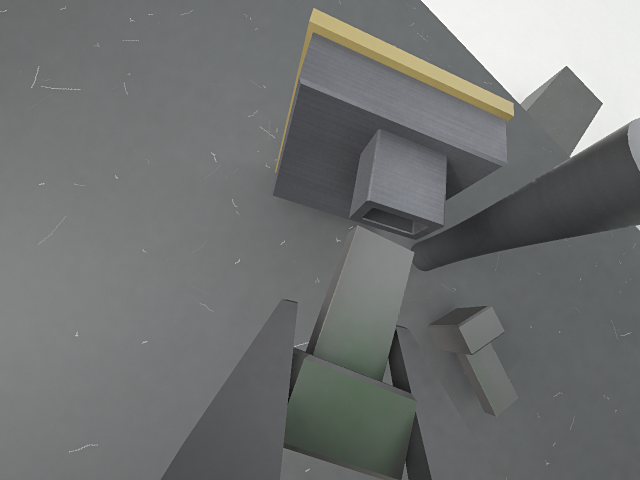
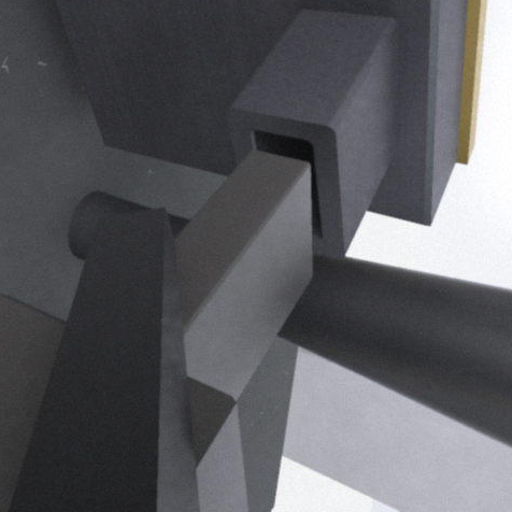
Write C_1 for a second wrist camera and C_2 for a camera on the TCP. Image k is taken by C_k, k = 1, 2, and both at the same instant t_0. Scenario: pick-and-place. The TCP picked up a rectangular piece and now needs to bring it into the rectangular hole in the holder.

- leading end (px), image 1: (380, 242)
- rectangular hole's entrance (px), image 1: (394, 222)
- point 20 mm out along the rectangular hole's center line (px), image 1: (387, 283)
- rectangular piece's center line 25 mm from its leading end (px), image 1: (354, 328)
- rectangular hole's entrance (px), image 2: (287, 186)
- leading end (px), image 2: (282, 215)
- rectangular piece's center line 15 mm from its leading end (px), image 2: (226, 292)
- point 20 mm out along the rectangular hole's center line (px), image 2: (225, 292)
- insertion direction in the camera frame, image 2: [0.53, -0.62, 0.58]
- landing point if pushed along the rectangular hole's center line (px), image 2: (312, 163)
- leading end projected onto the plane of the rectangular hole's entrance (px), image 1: (384, 212)
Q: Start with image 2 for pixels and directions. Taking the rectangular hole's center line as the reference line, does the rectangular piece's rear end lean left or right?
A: left
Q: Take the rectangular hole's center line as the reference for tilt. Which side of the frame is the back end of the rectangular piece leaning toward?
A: Left
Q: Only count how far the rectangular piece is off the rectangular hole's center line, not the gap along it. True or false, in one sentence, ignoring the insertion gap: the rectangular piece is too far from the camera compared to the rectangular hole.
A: False, it is not too far from the camera.
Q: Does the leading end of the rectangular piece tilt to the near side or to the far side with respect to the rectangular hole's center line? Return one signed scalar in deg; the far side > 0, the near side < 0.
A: 8
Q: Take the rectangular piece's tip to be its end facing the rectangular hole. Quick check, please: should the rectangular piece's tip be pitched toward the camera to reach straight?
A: Yes
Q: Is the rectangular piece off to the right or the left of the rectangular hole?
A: It's off to the right.
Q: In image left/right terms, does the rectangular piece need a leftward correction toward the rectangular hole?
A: Yes
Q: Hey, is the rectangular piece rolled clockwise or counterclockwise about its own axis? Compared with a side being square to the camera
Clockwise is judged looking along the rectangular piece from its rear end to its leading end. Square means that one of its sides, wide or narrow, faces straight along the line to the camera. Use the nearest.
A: counterclockwise
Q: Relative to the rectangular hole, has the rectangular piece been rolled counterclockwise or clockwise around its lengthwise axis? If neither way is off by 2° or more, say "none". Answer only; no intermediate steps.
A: none
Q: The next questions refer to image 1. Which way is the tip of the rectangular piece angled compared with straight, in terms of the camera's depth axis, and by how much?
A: Away from the camera, 4°
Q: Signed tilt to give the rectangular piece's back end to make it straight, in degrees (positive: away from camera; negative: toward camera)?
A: +4°
